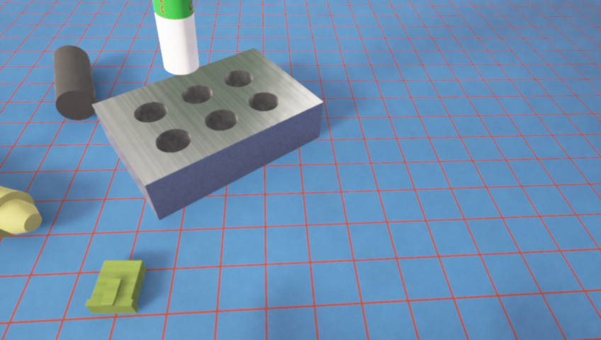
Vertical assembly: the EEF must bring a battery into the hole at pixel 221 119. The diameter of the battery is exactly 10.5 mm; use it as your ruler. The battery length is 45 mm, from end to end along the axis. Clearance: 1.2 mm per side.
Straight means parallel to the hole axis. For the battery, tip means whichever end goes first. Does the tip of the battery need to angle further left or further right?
Further right
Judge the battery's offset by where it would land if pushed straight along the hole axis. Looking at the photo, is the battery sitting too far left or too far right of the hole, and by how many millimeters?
Too far left, 9.9 mm
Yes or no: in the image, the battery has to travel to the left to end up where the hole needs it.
No
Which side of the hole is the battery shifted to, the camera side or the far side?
The camera side, 7.6 mm.
